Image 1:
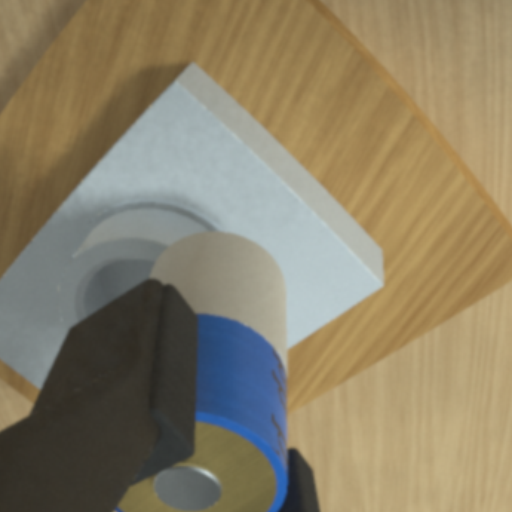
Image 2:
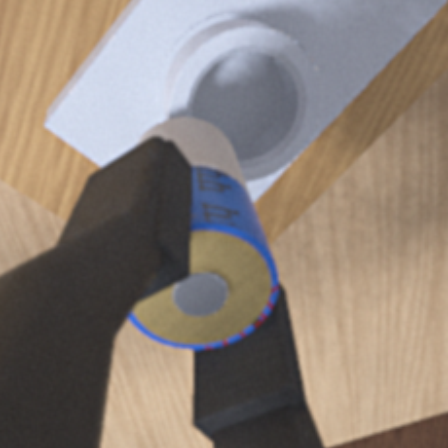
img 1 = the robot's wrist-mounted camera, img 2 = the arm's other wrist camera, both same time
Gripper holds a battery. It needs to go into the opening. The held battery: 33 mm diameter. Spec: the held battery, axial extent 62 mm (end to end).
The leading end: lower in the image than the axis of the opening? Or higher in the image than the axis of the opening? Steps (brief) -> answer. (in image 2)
Leading end at [182, 168], opening at [247, 110]
Gap along the axis ≈ 6.2 mm
Pushed straight in, it lands at [179, 161]
Its miss has a component of 47.0 px down in the image
Scale that way ≈ 3.08 px/mm
Offset = 47.0 / 3.08 = 15.3 mm
=> lower
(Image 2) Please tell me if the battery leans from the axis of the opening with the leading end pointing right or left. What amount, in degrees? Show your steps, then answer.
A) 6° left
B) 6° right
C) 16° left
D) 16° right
Leading end at [182, 168]
50 mm back along its center line: [195, 261]
If it were straight, that would be at [219, 252]
The difference has a component of 23.1 px left
At about 4.4 px/mm, that's 23.1 / 4.4 = 5.2 mm
Its rear end leans asin(5.2 / 50) = 6° that way, so its leading end points right
=> B
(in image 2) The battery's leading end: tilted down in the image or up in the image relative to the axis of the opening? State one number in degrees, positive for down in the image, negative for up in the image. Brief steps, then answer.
Leading end at [182, 168]
50 mm back along its center line: [195, 261]
If it were straight, that would be at [219, 252]
The difference has a component of 8.0 px down in the image
At about 3.79 px/mm, that's 8.0 / 3.79 = 2.1 mm
Its rear end leans asin(2.1 / 50) = 2° that way, so its leading end points up in the image
=> -2
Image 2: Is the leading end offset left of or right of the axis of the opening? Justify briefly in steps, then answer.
Leading end at [182, 168], opening at [247, 110]
Gap along the axis ≈ 6.2 mm
Pushed straight in, it lands at [179, 161]
Its miss has a component of 67.0 px left
Scale that way ≈ 3.12 px/mm
Offset = 67.0 / 3.12 = 21.5 mm
=> left
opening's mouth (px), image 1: [141, 317]
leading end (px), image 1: [217, 291]
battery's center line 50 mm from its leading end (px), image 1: [195, 438]
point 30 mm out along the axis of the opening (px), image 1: [107, 392]
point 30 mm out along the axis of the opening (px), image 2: [278, 142]
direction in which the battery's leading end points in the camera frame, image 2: [-0.08, -0.52, 0.85]
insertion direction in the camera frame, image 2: [-0.18, -0.48, 0.86]
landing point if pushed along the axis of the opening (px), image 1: [221, 278]
